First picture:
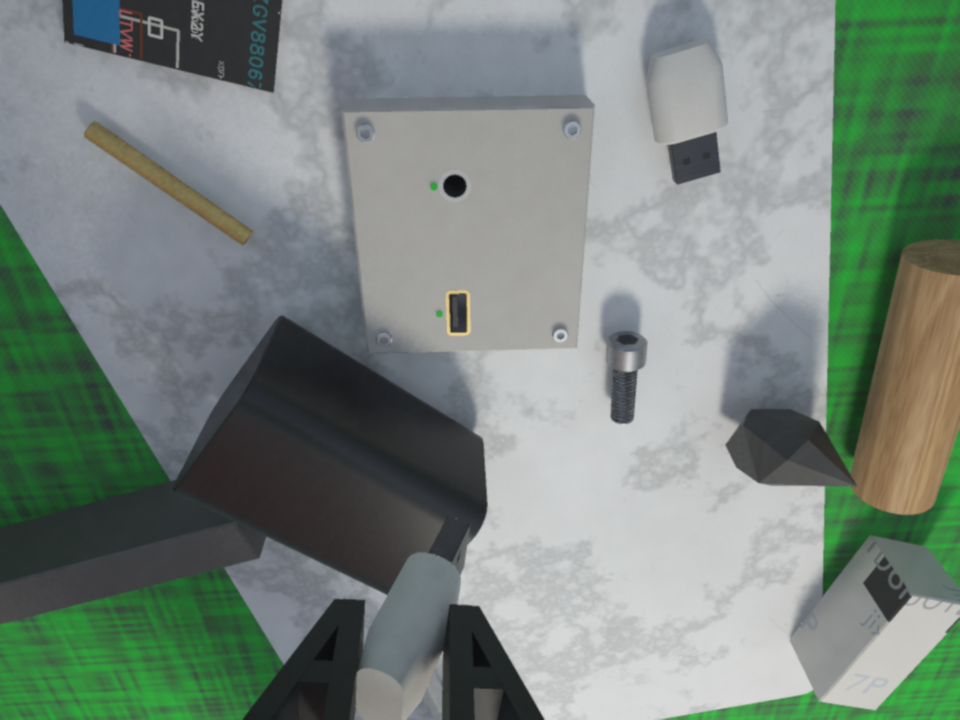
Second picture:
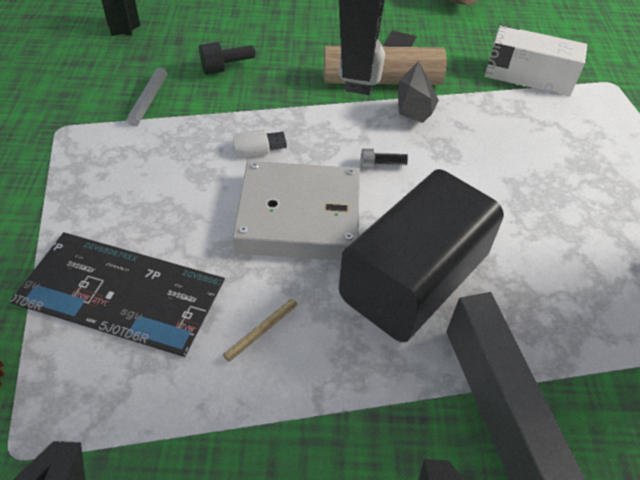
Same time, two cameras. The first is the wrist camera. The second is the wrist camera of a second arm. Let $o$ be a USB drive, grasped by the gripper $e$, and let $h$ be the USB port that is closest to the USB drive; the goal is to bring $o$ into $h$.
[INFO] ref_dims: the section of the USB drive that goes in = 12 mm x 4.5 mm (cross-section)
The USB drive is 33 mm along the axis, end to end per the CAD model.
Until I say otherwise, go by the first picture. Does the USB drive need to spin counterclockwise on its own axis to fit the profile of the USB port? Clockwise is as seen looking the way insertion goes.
Yes
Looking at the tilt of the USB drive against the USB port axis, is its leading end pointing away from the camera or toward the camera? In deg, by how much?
0 degrees
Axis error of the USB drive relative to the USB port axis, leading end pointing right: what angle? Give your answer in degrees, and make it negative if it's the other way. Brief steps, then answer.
Leading end at (456, 541)
30 mm back along its center line: (388, 680)
If it were straight, that would be at (457, 689)
The difference has a component of 69.6 px left
At about 6.69 px/mm, that's 69.6 / 6.69 = 10.4 mm
Its rear end leans asin(10.4 / 30) = 20° that way, so its leading end points right
Final answer: 20
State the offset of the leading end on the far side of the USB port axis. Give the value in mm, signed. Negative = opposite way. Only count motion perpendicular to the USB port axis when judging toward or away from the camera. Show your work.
The first picture: leading end at (456, 541), USB port at (458, 313)
The second picture: leading end at (358, 89), USB port at (336, 207)
Let g be the gap along the axis, d the offset away from the first picture's camera, and s the offset to the right in the first picture
s ≈ -1.2 mm
In the first picture it looks 42.3 mm out along the axis: 0.45 g + 0.89 d + 0.01 s = 42.3
In the second picture it looks 55.5 mm out along the axis: 0.68 g + 0.01 d + 0.73 s = 55.5
Solving: g = 82.8 mm, d = 5.7 mm
Final answer: 5.7
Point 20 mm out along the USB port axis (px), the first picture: (459, 348)
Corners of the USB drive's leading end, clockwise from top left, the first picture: (447, 514), (471, 522), (464, 567), (442, 559)
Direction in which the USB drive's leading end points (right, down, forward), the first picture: [0.31, -0.48, 0.82]
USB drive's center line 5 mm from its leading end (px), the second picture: (358, 83)
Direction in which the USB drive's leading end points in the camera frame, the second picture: [-0.01, 0.33, 0.94]
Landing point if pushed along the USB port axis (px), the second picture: (345, 210)
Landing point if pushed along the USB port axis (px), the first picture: (454, 329)
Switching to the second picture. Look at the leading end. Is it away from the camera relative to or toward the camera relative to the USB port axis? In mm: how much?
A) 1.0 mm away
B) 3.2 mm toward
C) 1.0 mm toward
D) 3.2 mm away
C
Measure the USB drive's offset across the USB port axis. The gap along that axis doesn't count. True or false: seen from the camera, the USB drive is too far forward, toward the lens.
True
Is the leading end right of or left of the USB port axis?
Right
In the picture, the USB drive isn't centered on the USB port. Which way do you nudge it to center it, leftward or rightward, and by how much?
Leftward, 5.3 mm
